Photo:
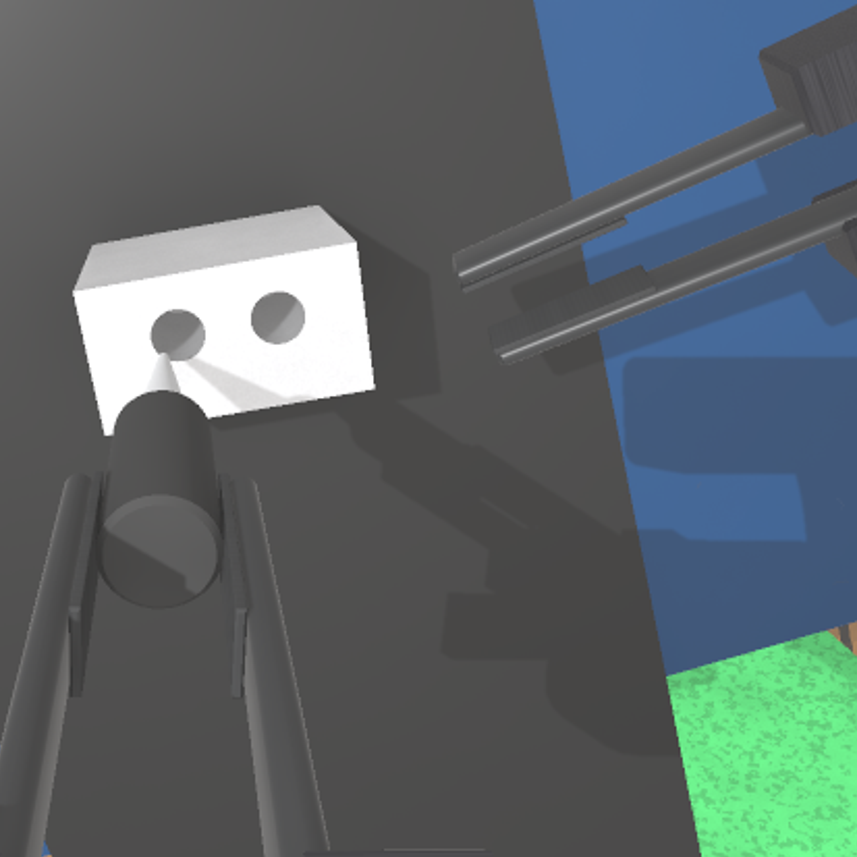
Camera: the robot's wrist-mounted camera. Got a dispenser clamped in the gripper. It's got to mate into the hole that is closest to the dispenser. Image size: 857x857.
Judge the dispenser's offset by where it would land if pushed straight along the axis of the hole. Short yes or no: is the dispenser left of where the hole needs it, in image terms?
Yes

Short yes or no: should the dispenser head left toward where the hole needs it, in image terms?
No

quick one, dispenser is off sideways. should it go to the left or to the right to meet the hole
to the right

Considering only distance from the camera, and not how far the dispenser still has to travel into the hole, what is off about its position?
It is too far from the camera

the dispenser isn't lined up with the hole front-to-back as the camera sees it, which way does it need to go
forward, toward the camera

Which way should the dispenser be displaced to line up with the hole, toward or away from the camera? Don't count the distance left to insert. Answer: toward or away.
toward
